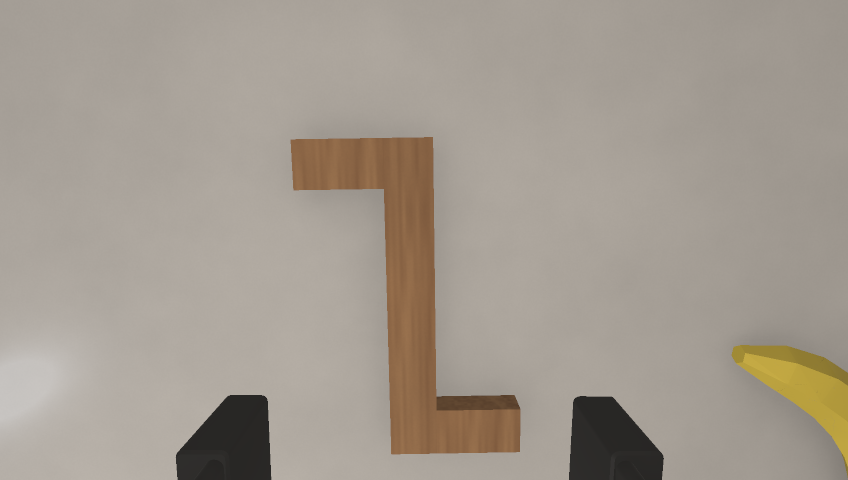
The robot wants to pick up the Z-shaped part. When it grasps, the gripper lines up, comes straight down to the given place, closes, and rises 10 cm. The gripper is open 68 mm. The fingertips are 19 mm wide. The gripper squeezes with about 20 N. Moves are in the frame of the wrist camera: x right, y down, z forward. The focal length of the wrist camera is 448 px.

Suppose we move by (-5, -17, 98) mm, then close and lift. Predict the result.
The fingers miss it, and close on air.

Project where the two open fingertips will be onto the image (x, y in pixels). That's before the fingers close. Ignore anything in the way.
(334, 302) and (487, 302)

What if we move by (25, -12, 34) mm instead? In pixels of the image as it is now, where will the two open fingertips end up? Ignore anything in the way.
(390, 349) and (615, 349)

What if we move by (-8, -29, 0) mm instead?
(236, 311) and (536, 312)

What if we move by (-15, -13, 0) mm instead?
(203, 381) and (503, 382)
